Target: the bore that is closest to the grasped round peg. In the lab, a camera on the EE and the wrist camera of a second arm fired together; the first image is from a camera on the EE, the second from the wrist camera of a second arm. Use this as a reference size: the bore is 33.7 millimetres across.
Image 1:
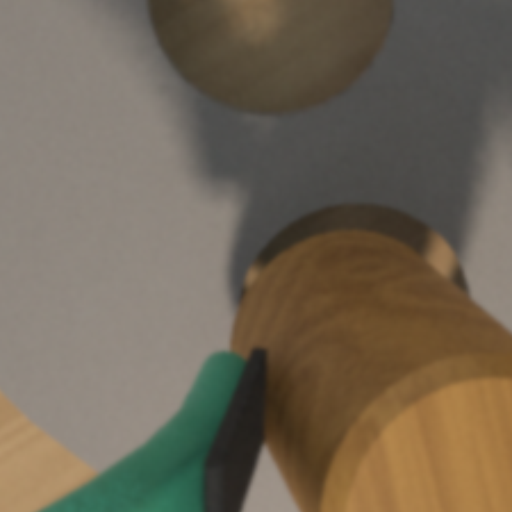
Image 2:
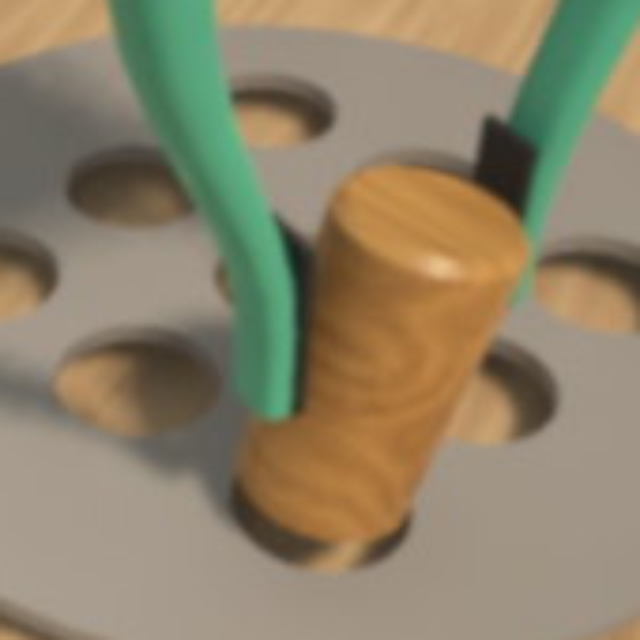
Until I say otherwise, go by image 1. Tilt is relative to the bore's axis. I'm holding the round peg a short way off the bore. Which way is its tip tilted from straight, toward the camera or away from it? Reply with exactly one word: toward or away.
toward
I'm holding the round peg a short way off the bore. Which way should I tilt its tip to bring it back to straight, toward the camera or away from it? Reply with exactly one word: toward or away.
away
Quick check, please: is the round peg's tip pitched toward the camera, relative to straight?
Yes
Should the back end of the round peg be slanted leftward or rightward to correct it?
It should be slanted leftward.
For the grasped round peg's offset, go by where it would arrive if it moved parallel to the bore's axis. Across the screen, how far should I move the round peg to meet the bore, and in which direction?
3 mm to the right
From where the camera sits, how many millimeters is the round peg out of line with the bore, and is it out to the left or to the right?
3 mm, to the left
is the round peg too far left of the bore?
yes
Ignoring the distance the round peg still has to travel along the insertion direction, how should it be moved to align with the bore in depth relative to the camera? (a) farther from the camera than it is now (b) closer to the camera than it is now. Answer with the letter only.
b
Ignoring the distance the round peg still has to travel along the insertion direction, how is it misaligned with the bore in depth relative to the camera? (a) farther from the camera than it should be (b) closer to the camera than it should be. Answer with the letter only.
a
